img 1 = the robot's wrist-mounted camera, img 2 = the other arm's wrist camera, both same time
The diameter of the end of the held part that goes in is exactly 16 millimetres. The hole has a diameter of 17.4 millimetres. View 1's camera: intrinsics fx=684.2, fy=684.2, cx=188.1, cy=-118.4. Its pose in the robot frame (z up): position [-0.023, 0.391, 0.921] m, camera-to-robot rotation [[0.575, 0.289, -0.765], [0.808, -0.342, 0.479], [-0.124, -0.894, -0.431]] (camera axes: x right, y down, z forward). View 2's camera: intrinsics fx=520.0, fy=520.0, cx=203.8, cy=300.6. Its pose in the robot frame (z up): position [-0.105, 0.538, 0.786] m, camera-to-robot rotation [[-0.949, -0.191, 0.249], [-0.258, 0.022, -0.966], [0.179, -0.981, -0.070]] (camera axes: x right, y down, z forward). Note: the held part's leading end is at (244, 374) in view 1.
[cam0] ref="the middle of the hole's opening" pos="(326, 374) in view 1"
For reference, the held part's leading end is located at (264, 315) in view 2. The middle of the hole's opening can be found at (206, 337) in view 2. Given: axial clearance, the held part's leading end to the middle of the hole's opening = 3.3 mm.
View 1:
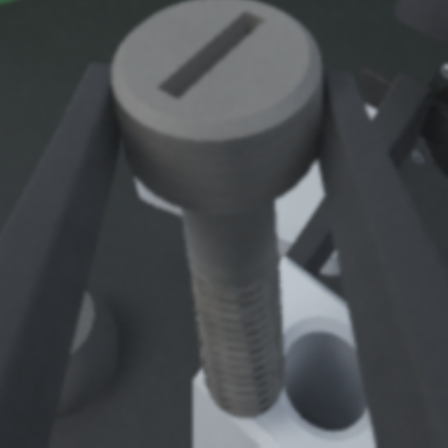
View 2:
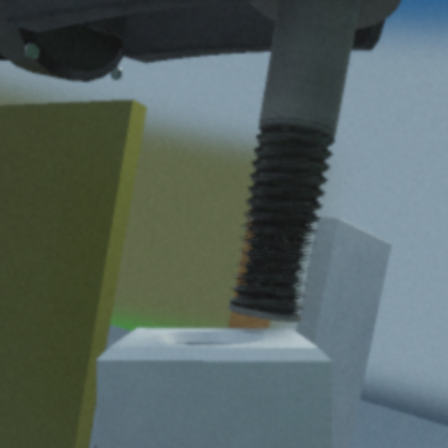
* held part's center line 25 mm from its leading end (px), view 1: (236, 290)
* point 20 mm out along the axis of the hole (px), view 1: (338, 325)
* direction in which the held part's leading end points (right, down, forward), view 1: [0.09, 0.90, 0.42]
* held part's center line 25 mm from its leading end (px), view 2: (285, 194)
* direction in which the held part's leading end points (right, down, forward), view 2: [-0.16, 0.98, 0.10]
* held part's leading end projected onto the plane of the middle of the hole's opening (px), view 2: (264, 330)
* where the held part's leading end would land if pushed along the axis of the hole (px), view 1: (243, 382)

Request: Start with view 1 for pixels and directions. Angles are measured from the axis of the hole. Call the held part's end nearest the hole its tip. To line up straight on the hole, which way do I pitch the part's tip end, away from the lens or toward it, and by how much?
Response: Away from the lens, 6°

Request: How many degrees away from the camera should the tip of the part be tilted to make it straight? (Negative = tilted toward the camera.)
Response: 6°

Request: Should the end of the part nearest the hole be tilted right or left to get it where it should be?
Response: left

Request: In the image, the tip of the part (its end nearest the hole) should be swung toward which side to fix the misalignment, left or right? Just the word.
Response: left

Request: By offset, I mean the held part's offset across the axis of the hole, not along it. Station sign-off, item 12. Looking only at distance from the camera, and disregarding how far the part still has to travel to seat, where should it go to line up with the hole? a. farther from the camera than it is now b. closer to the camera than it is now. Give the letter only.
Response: a
